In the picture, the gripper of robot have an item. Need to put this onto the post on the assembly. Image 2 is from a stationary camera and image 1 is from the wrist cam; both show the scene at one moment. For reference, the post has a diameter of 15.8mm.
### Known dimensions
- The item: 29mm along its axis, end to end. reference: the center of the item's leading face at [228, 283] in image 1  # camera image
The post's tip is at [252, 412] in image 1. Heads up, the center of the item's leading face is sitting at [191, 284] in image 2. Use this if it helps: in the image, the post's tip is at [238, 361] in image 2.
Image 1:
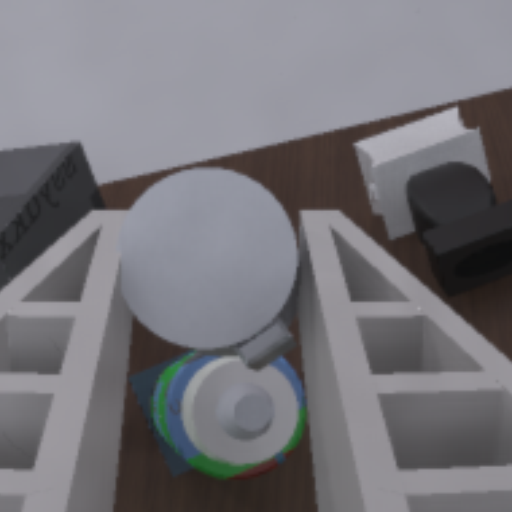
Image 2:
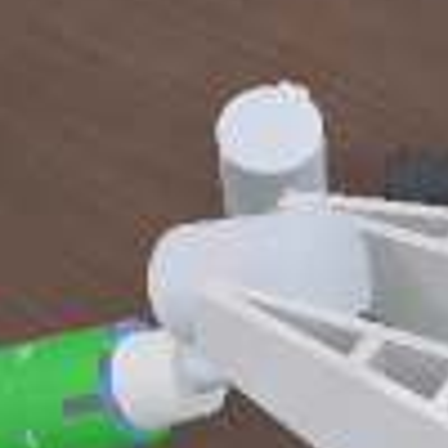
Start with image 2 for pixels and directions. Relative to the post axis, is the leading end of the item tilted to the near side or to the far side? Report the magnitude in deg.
9.1 degrees to the far side

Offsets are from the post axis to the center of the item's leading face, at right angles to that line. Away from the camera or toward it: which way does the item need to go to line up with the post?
away
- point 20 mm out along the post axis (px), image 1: [273, 415]
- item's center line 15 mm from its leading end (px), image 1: [218, 271]
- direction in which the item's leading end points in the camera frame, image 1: [0.09, 0.26, 0.96]
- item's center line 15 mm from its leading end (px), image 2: [259, 277]
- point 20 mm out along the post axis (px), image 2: [340, 340]
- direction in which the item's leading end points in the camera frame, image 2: [-0.71, 0.10, 0.69]
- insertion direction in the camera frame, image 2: [-0.80, 0.19, 0.57]
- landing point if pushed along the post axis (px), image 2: [182, 286]
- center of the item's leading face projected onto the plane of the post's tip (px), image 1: [227, 285]

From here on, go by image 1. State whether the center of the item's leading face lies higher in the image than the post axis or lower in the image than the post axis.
higher

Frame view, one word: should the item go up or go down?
down
